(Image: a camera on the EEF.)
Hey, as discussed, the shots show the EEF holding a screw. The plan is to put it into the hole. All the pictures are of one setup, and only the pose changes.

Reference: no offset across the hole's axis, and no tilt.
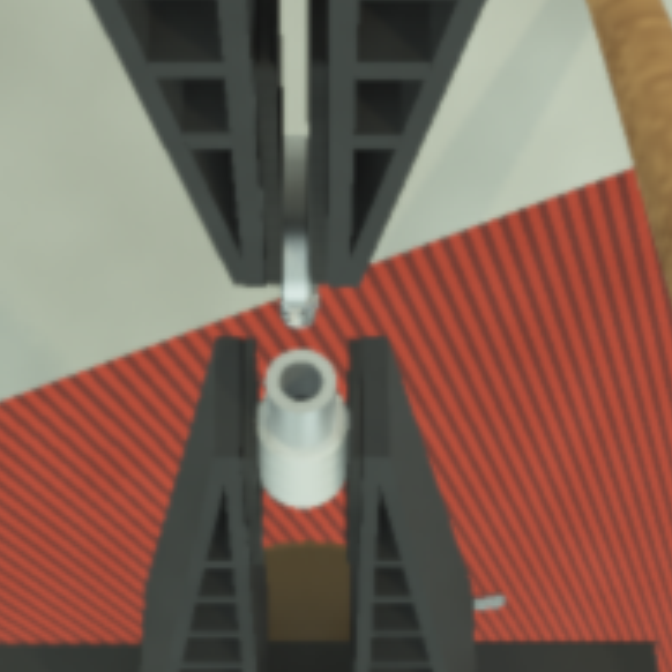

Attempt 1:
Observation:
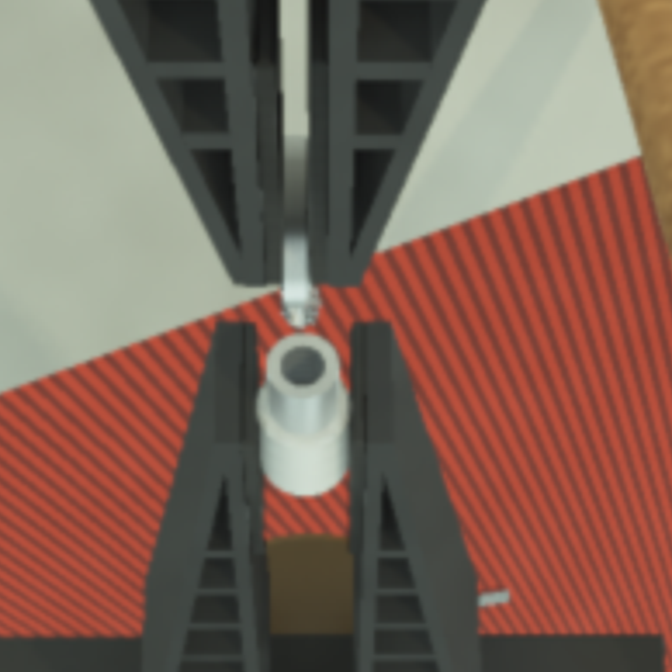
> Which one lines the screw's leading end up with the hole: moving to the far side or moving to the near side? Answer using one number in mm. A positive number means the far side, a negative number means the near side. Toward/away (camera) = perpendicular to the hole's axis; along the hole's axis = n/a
-0.4
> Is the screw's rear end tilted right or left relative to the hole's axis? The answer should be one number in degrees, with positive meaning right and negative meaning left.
0
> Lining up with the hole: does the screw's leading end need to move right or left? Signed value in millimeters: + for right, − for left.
0.0
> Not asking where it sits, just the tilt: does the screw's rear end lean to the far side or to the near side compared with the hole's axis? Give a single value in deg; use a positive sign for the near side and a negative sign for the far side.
0
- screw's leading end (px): (301,311)
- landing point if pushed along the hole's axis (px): (302,362)

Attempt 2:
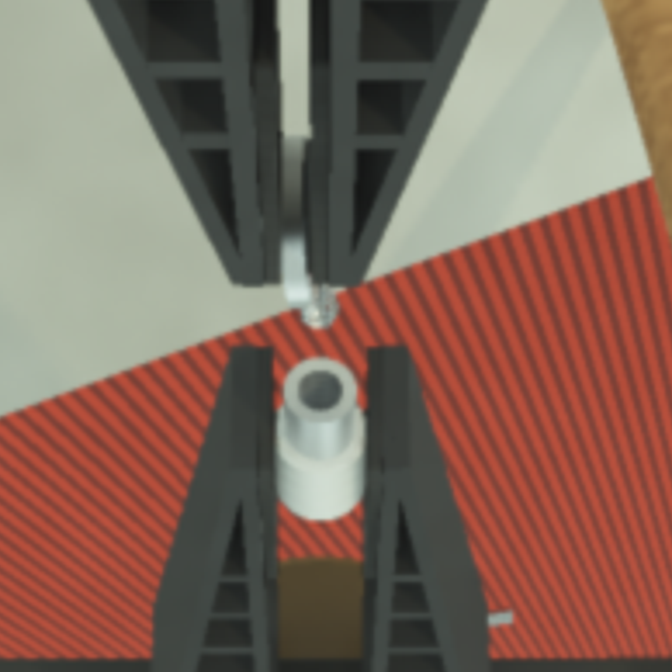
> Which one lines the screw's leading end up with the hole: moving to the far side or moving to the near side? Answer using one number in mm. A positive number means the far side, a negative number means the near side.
-3.4
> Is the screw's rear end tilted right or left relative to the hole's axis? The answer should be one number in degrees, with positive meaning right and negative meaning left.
-6
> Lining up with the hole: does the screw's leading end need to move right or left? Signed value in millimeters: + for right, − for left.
0.0
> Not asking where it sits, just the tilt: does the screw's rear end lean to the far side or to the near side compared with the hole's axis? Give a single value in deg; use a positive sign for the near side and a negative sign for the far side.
0
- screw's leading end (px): (319,312)
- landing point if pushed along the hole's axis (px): (319,363)

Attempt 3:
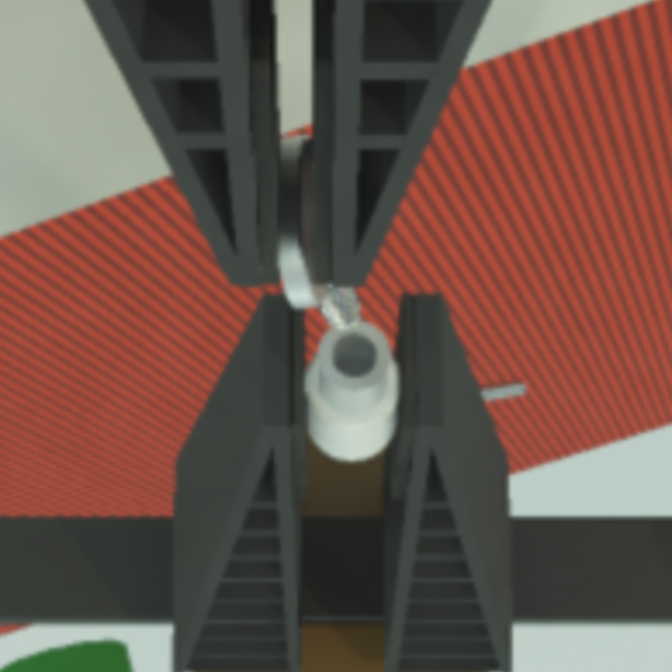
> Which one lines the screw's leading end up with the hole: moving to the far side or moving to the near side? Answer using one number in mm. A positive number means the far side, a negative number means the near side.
-1.5
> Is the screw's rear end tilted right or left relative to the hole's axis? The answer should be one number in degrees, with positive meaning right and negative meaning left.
-14
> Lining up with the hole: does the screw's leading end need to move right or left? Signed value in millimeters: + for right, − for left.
1.4
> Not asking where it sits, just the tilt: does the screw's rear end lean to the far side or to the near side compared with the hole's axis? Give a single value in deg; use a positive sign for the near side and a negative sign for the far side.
-10
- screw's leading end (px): (343,312)
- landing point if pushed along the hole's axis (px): (342,341)

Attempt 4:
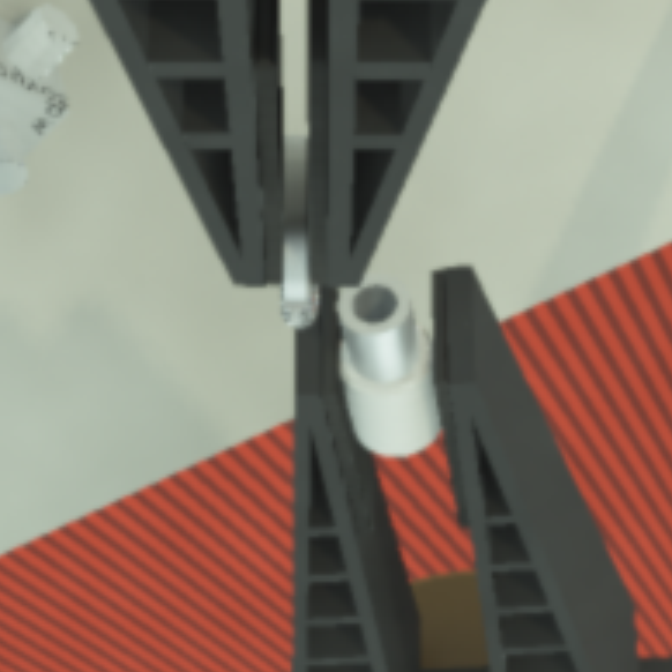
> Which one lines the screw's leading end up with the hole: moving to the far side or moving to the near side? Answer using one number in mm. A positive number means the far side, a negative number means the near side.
3.2
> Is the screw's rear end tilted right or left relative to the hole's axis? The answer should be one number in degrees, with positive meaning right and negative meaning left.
7
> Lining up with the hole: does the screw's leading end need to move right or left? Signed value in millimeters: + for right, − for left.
8.1
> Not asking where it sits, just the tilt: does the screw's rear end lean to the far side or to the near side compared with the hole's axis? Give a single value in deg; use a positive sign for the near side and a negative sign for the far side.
7
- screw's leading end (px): (299,311)
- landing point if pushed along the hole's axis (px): (308,345)

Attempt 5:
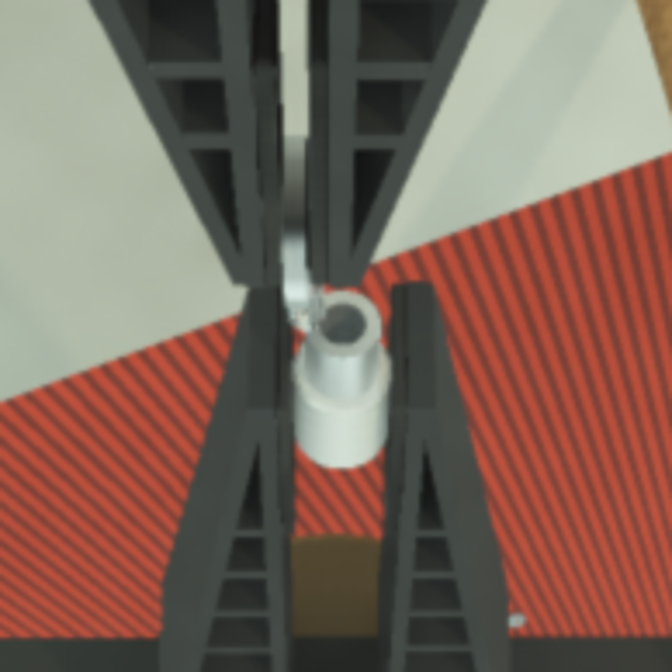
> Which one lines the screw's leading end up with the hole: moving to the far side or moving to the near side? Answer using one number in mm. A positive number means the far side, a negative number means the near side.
-0.9
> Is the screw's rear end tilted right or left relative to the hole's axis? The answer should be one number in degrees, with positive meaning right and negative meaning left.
-2
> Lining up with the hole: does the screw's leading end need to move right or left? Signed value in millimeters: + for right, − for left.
3.8
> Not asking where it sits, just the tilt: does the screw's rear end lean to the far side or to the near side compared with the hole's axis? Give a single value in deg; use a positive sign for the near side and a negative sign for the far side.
0
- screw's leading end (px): (306,315)
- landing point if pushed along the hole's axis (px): (306,316)

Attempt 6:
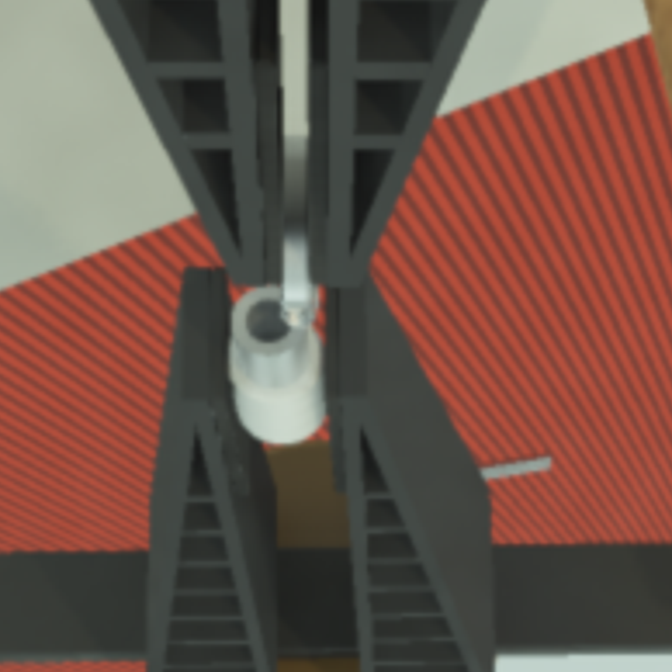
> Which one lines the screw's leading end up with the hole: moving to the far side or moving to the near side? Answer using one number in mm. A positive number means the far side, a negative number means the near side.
0.5
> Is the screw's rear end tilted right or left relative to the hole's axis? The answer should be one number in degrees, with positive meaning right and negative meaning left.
3
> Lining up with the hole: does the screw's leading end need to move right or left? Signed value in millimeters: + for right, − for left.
-3.4
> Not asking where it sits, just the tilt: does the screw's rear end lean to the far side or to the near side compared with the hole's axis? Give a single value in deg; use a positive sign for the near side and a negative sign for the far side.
-5
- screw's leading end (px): (299,311)
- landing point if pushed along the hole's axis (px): (300,320)
